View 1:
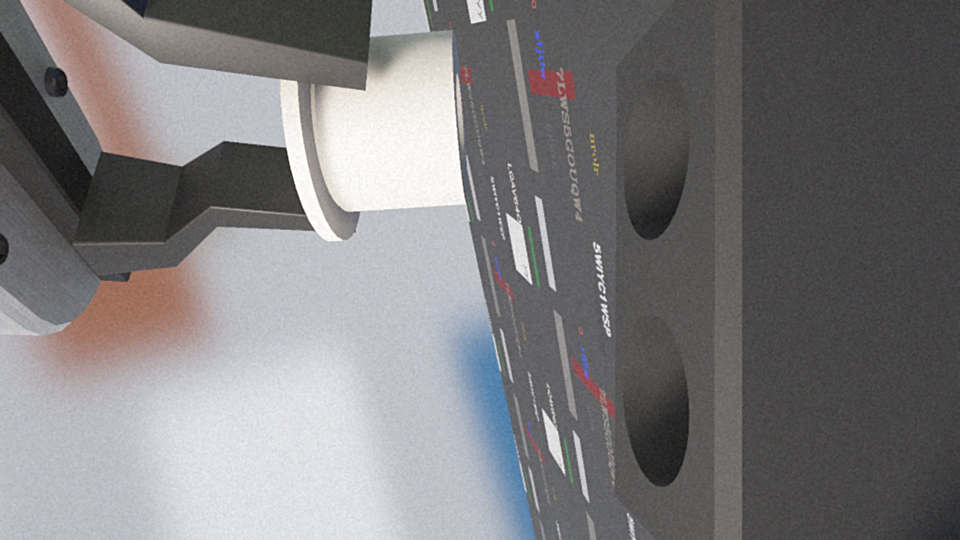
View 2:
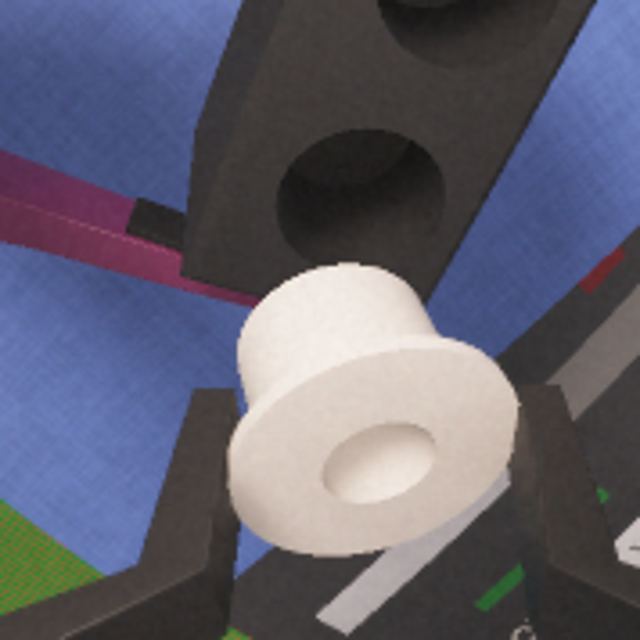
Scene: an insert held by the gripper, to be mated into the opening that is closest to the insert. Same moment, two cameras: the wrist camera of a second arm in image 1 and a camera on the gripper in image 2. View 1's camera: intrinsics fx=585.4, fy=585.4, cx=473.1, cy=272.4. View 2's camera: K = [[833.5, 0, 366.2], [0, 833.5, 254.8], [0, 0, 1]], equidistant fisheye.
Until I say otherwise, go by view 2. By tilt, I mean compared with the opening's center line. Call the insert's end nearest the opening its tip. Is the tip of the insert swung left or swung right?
It's swung left.
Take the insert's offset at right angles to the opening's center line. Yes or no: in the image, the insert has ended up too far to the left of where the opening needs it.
Yes
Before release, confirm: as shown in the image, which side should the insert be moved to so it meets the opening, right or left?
Right
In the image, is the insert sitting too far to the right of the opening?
No
